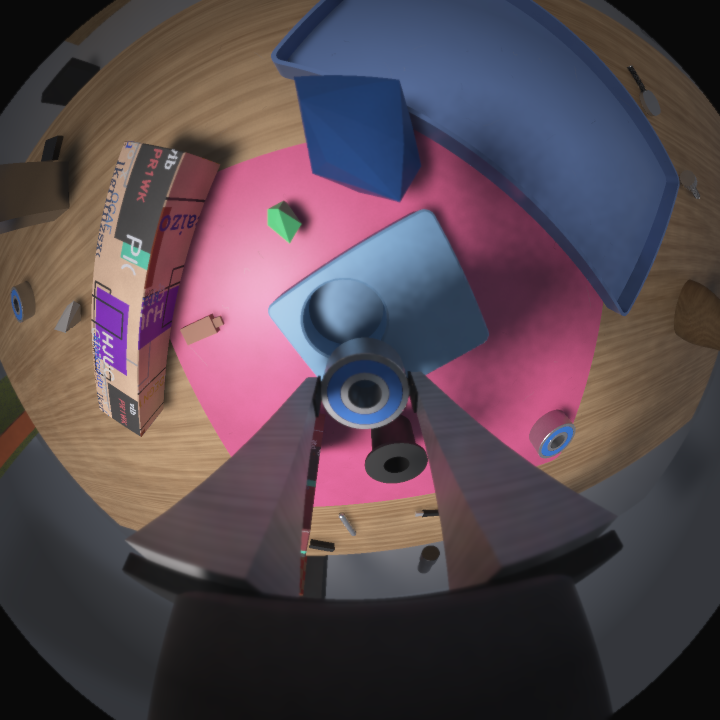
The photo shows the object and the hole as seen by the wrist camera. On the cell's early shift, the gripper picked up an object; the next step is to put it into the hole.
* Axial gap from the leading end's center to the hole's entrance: 3.7 mm
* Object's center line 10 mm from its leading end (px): (364, 385)
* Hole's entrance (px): (344, 321)
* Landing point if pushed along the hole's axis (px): (364, 370)
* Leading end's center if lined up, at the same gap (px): (344, 324)
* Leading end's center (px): (364, 374)
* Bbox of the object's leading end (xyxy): [325, 337, 403, 407]
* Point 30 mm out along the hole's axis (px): (341, 350)
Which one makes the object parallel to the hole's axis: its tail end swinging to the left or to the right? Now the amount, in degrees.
1.6 deg right
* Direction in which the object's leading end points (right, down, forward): [0.02, -0.42, 0.91]
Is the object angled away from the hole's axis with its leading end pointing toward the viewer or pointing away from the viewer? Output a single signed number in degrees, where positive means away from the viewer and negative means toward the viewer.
3.0
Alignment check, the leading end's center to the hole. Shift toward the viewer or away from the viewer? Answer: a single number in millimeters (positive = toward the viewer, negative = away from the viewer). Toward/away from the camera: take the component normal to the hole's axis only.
25.3
